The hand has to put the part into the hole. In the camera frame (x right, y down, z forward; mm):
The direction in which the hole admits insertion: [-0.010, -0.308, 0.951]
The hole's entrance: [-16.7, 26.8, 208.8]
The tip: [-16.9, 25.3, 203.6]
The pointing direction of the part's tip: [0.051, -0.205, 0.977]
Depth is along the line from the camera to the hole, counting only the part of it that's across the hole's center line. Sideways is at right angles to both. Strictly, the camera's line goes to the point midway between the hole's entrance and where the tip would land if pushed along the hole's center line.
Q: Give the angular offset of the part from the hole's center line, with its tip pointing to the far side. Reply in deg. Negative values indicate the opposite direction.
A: +5

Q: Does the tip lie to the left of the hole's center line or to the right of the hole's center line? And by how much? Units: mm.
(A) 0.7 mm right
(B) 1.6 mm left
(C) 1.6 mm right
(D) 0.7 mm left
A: D

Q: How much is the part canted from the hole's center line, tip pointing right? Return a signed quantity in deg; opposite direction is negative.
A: +4

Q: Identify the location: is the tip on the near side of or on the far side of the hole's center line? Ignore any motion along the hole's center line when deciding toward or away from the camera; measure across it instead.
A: Near side
